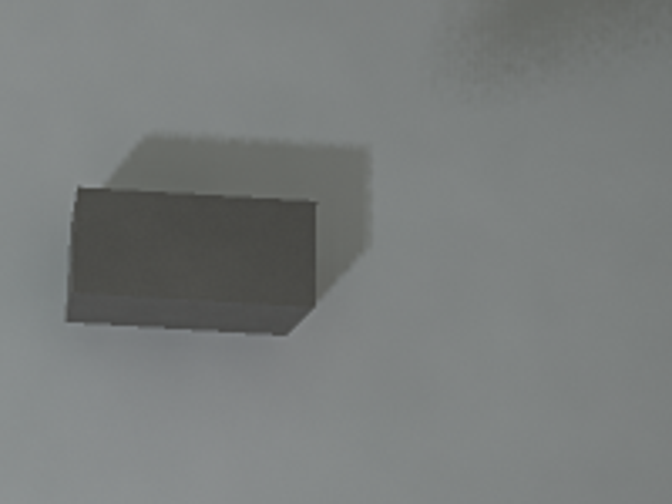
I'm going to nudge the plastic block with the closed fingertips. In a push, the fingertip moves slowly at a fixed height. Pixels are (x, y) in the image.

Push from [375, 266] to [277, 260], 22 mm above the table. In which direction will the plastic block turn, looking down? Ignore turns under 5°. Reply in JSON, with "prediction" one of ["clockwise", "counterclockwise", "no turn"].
{"prediction": "no turn"}

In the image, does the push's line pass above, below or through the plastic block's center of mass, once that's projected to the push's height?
Through it

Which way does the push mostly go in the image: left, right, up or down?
left
